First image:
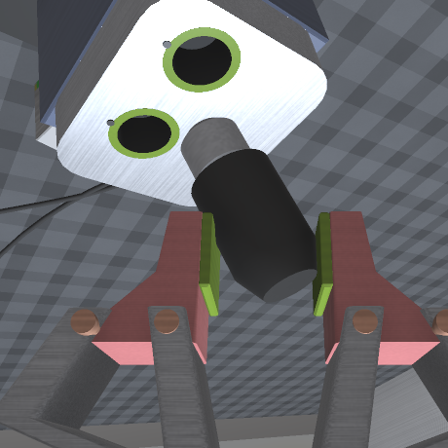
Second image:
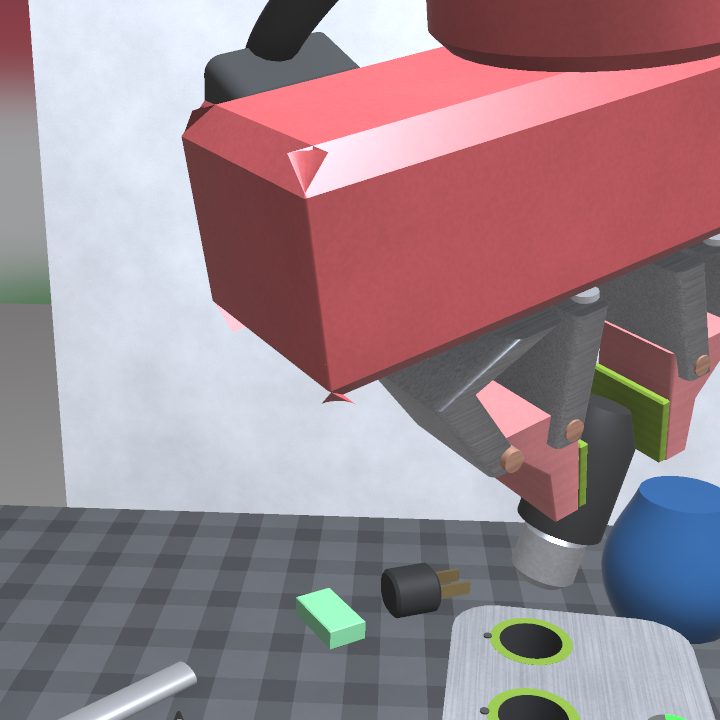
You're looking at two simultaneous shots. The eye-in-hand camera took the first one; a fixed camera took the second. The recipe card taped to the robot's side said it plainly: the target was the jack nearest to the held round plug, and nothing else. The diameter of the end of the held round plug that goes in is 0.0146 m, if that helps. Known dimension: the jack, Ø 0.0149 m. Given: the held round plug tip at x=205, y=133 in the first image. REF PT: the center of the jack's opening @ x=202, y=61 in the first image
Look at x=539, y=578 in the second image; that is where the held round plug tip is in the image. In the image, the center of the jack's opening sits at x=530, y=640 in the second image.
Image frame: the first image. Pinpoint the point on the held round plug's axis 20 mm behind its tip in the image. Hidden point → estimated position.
x=242, y=199
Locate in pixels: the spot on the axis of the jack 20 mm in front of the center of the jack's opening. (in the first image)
x=216, y=120
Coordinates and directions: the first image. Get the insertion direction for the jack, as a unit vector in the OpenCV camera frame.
[-0.22, -0.85, 0.48]
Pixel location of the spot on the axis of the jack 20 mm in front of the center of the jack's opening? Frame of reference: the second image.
x=536, y=565
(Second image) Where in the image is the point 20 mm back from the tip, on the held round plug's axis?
x=567, y=499
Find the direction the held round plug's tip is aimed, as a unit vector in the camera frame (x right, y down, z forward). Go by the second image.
[-0.27, 0.93, 0.23]
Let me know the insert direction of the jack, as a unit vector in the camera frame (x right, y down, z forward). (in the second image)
[-0.01, 0.96, 0.28]
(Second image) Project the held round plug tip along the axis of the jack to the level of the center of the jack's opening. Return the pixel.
x=533, y=652
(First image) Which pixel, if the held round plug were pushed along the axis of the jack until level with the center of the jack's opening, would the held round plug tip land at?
x=193, y=76
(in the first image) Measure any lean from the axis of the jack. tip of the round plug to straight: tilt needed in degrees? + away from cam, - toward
+7°
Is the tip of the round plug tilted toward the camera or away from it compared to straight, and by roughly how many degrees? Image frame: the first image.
Toward the camera, 7°
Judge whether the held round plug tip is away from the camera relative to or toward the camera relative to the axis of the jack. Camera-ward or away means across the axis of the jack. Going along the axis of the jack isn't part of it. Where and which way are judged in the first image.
away
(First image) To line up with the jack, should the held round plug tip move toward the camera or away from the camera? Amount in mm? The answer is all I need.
3.9 mm toward
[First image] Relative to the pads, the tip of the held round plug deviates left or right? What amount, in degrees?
27 deg left
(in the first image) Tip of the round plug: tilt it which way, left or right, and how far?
14° to the right
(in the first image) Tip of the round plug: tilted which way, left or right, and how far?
14° to the left
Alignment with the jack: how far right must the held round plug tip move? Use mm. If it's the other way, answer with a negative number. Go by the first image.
3.1
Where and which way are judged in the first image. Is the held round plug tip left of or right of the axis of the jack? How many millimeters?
3.1 mm left
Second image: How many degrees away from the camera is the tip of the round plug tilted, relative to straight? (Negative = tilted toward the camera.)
-6°
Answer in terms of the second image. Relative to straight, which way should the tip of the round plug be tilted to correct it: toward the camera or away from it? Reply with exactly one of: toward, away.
away
